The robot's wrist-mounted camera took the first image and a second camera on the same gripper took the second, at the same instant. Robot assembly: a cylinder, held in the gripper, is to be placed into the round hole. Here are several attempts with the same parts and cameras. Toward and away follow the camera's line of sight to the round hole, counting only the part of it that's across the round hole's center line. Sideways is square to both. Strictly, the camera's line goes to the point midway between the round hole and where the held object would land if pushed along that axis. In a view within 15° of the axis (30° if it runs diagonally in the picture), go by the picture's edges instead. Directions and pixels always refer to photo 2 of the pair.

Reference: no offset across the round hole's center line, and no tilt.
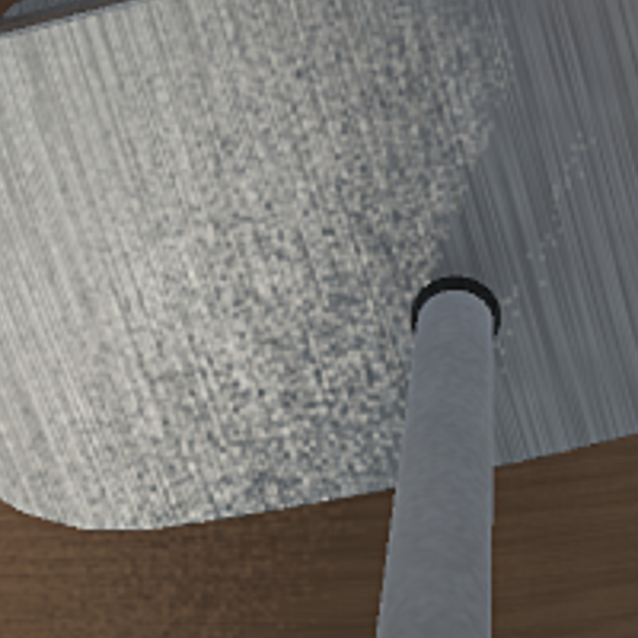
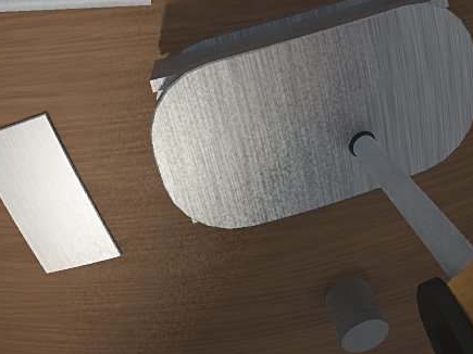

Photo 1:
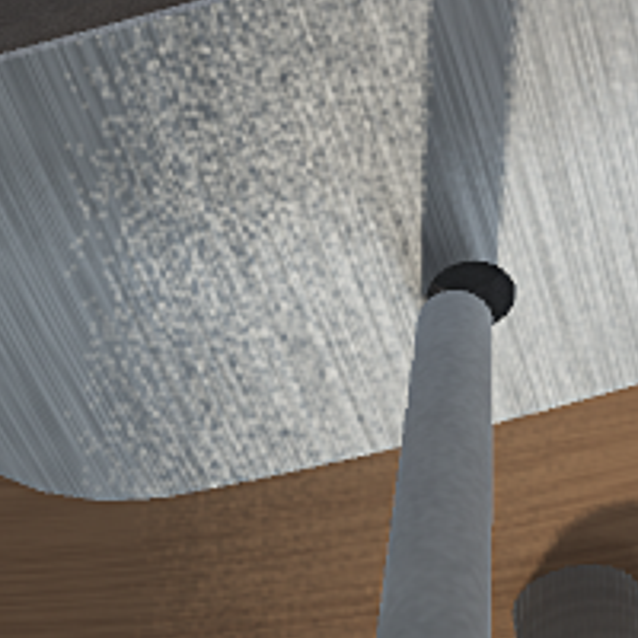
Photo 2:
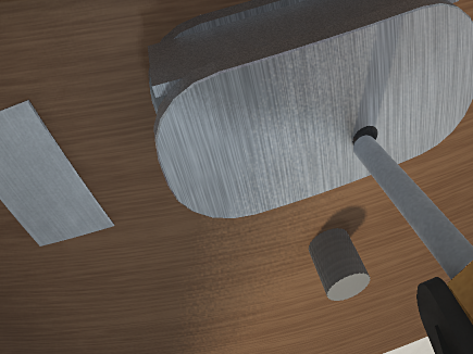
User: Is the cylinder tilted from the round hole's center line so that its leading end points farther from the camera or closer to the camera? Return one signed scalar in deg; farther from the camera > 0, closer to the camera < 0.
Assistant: 15
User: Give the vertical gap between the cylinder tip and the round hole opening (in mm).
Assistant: 3 mm

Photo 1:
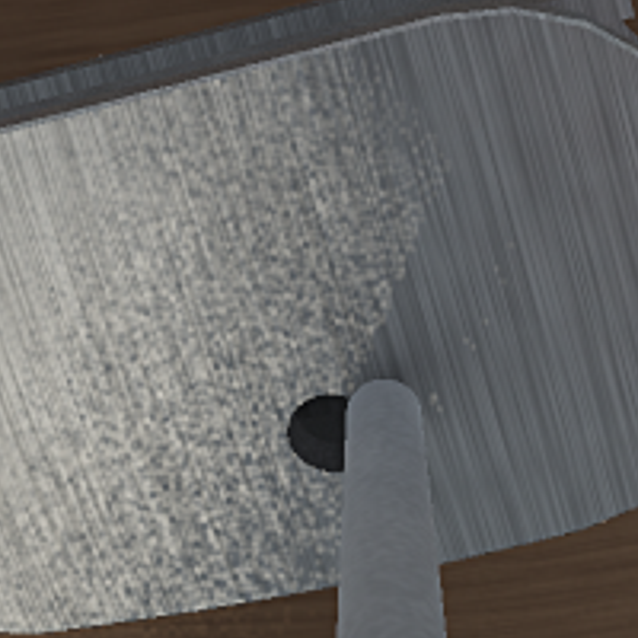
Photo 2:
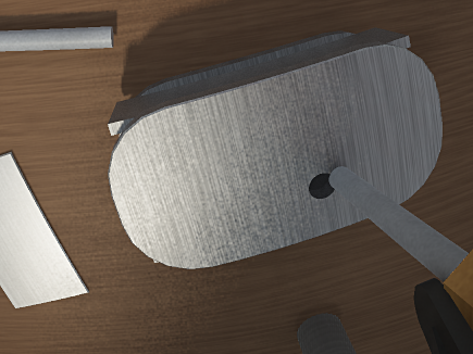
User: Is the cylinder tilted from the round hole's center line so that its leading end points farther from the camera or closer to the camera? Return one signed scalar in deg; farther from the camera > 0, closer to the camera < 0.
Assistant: 2
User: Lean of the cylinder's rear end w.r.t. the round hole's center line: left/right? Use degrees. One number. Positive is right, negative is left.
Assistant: 5
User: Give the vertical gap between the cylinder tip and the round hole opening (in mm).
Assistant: 0 mm
